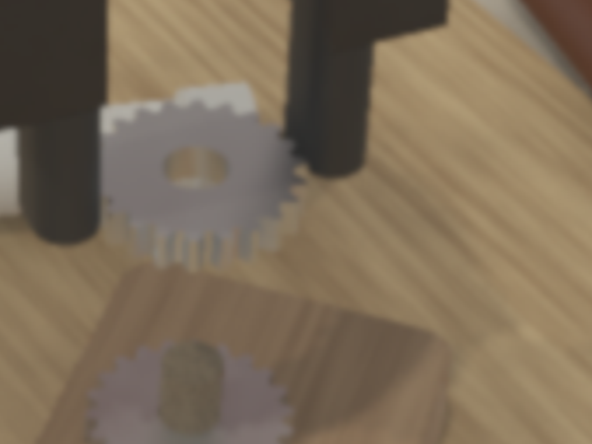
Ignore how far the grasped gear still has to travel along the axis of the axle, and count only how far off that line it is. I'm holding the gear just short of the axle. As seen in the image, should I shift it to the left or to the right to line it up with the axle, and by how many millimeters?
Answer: To the right, 2 mm
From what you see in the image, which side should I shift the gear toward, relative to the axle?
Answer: The right
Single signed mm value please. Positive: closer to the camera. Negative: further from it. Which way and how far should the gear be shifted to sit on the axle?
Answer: 4
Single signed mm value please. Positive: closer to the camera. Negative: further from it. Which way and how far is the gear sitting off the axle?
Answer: -4
